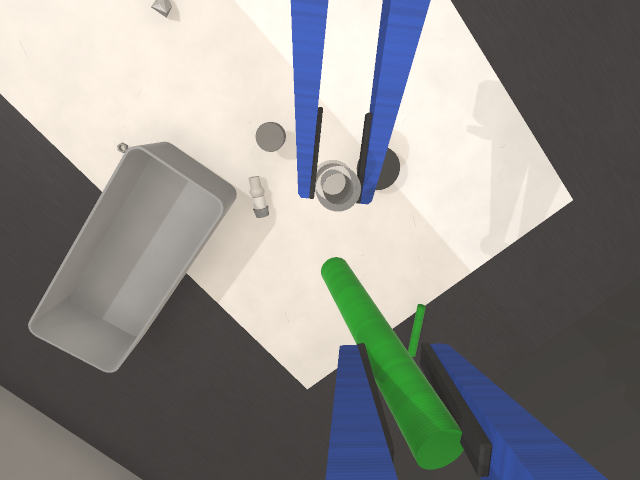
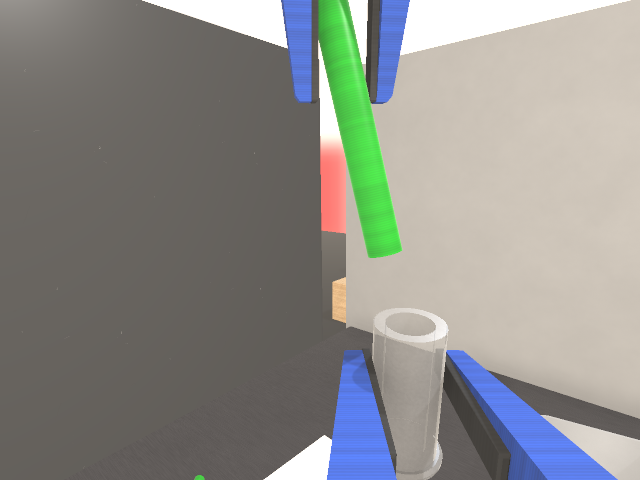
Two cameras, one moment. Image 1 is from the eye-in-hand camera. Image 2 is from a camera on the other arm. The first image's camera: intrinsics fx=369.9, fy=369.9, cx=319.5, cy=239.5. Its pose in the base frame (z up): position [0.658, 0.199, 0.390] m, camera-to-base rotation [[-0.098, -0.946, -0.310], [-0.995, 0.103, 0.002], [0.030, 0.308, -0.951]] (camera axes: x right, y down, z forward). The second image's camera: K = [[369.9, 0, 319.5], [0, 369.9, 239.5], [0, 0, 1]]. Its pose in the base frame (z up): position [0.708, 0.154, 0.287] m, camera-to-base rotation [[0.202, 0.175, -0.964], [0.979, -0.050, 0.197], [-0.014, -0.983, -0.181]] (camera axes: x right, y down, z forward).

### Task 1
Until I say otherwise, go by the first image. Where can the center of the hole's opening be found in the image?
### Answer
(338, 189)
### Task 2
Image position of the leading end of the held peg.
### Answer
(334, 270)
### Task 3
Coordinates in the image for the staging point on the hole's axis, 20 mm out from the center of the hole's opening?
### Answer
(342, 195)
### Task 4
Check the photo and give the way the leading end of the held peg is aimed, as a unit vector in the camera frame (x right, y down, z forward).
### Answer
[-0.24, -0.39, 0.89]
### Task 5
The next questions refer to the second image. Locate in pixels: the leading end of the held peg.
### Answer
(385, 253)
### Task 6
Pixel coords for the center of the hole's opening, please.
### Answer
(410, 323)
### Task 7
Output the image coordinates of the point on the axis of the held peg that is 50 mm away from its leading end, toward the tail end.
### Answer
(348, 88)
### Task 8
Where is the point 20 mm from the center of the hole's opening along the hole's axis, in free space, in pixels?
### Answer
(415, 241)
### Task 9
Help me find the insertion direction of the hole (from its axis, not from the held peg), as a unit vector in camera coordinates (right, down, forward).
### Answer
[0.00, 0.97, 0.26]
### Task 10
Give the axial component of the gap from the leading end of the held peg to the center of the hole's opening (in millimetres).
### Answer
8.5 mm
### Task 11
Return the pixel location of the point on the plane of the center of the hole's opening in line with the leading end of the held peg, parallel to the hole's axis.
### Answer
(383, 279)
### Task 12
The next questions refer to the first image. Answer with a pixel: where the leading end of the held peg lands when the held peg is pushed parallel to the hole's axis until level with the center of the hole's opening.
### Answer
(333, 263)
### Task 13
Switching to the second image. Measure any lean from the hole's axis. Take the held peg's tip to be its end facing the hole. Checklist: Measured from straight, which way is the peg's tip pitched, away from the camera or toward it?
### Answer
The tip is pitched 6° toward the camera.
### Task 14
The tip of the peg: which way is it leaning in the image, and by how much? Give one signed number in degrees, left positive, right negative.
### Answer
-15°
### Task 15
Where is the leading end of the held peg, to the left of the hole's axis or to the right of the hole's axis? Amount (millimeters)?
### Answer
left, 7.5 mm
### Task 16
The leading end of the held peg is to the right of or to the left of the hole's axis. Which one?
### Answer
left
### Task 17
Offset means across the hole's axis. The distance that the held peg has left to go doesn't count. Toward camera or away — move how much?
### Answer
28.2 mm toward the camera.
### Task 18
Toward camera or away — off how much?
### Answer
28.2 mm away from the camera.
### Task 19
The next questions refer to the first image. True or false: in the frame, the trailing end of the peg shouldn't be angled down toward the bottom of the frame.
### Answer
True
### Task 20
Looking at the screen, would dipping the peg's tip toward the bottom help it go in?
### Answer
Yes
